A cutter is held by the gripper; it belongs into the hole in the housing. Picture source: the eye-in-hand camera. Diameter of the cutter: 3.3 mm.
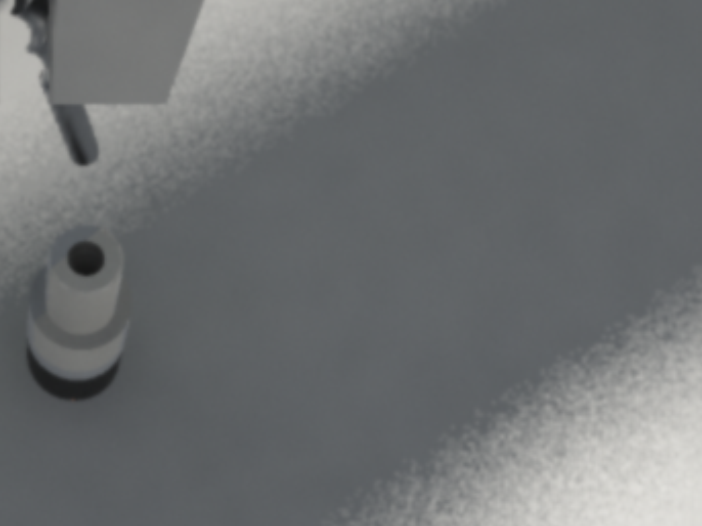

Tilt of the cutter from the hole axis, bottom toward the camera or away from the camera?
Away
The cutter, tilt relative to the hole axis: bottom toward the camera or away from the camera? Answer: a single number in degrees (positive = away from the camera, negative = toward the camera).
10
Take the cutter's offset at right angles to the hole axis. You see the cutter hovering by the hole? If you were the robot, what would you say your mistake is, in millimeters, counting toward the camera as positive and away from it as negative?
-5 mm
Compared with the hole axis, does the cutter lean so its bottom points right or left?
Right
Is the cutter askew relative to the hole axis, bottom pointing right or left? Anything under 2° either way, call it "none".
Right
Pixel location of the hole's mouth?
x=85, y=258
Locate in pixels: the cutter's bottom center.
x=84, y=152
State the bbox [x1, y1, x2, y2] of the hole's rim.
[67, 240, 104, 276]
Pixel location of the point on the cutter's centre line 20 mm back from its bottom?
x=61, y=90
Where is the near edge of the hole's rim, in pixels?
x=83, y=276
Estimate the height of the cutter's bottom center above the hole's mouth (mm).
18 mm
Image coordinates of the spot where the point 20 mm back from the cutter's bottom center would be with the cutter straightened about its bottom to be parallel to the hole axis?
x=94, y=59
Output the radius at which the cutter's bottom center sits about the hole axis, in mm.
5 mm
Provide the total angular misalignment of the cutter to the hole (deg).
13°
